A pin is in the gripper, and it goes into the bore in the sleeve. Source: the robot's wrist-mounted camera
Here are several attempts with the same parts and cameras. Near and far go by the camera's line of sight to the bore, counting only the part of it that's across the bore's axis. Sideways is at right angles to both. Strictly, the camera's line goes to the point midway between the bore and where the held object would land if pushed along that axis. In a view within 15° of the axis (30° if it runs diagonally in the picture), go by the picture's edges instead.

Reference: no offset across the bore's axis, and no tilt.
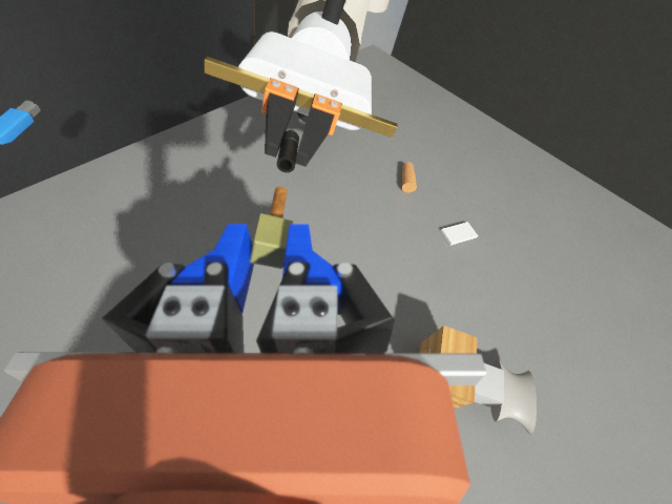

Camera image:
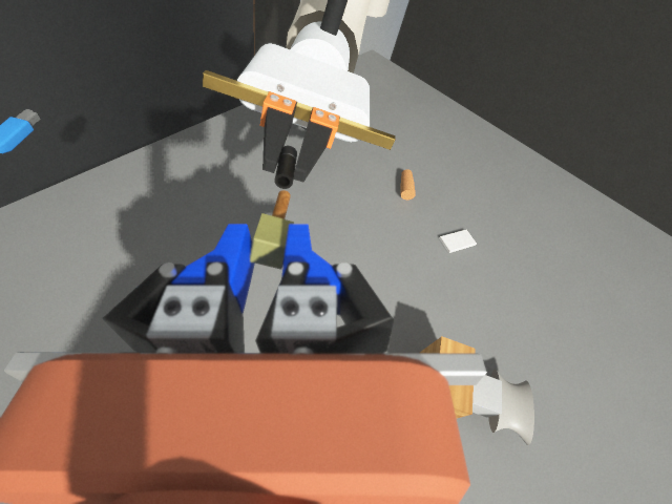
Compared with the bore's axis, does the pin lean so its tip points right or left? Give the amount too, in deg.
Right, 3°

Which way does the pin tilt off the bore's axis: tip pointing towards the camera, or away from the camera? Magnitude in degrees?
Away, 4°

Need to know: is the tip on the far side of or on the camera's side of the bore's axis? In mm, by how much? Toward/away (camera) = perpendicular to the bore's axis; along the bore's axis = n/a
Camera's side, 4.0 mm

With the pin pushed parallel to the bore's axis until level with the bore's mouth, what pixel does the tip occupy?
[287, 175]

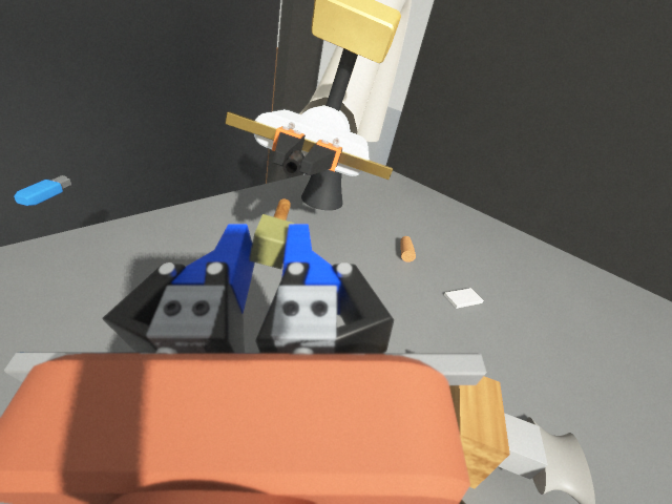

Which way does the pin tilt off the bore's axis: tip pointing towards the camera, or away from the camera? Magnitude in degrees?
Towards, 8°

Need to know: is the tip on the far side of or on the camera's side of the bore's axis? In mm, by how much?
Far side, 9.1 mm

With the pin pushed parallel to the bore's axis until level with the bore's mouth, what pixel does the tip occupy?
[292, 187]

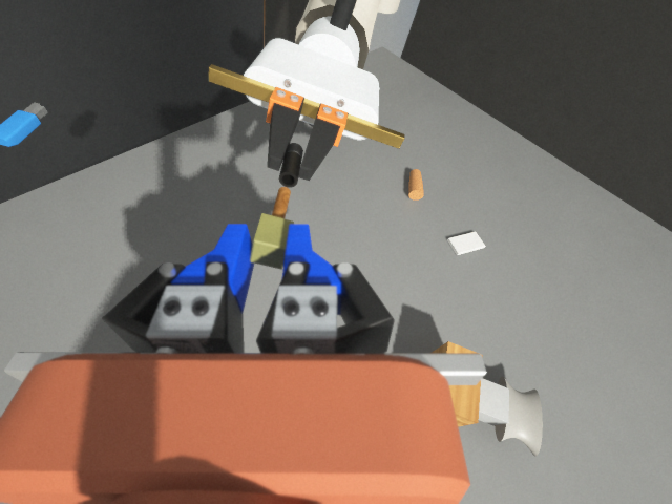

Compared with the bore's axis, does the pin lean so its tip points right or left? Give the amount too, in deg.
Right, 1°

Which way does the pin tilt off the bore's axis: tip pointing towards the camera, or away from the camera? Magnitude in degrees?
Away, 1°

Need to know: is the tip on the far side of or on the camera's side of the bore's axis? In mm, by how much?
Camera's side, 1.9 mm

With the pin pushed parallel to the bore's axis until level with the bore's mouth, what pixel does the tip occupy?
[287, 176]

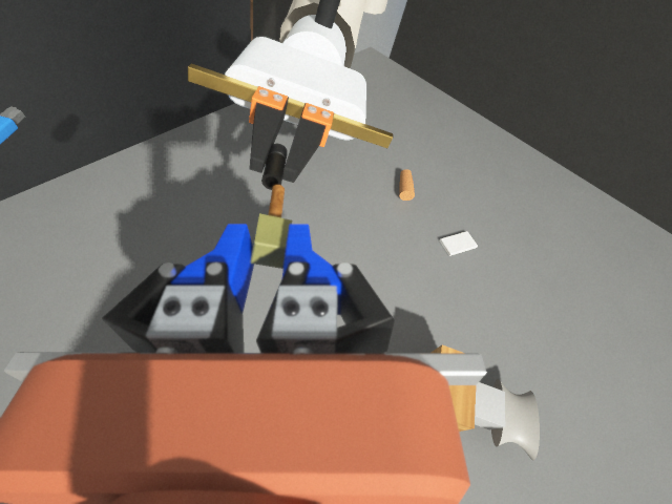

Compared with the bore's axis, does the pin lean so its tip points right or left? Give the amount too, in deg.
Left, 2°

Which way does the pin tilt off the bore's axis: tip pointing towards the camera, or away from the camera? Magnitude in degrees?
Towards, 1°

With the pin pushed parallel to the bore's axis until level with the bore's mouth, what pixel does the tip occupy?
[279, 182]

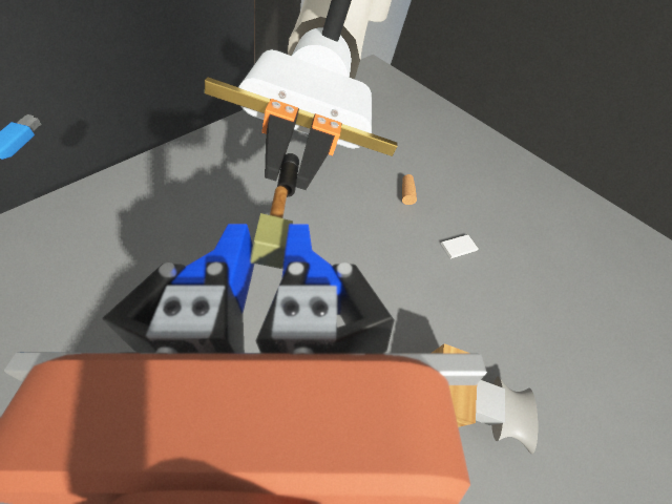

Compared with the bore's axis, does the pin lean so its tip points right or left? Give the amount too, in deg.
0°

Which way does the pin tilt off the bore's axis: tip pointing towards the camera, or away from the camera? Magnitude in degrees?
0°

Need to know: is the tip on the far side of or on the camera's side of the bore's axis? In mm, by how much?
Camera's side, 7.4 mm

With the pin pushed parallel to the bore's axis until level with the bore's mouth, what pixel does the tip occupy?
[283, 176]

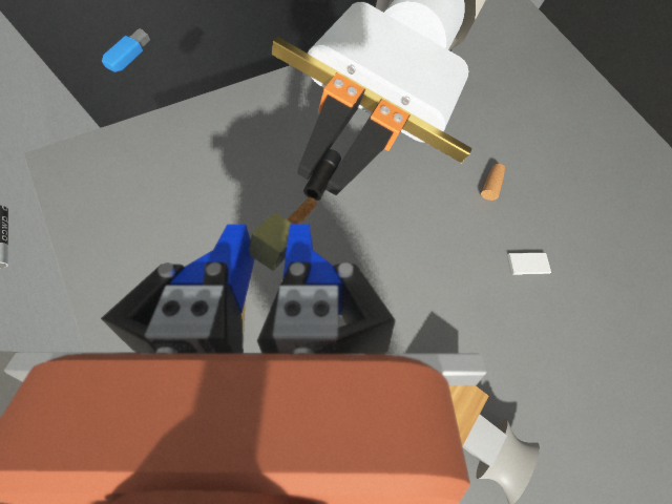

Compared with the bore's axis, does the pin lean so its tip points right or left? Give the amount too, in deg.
Right, 11°

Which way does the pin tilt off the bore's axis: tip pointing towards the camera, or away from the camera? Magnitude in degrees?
Away, 16°

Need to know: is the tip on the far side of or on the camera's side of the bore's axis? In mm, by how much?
Camera's side, 0.8 mm

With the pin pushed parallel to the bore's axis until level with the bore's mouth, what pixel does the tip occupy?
[315, 194]

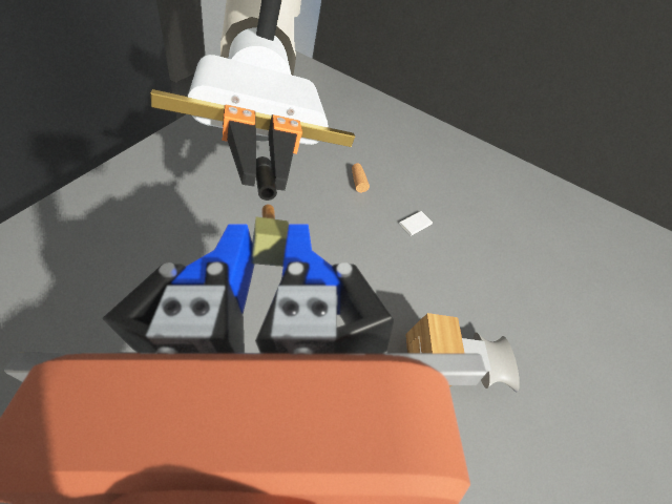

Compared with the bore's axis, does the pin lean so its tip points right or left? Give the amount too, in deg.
Right, 2°

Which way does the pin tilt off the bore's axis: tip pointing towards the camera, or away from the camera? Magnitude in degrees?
Away, 18°

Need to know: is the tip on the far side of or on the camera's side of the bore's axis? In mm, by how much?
Far side, 0.2 mm

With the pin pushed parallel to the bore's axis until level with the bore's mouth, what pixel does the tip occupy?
[265, 193]
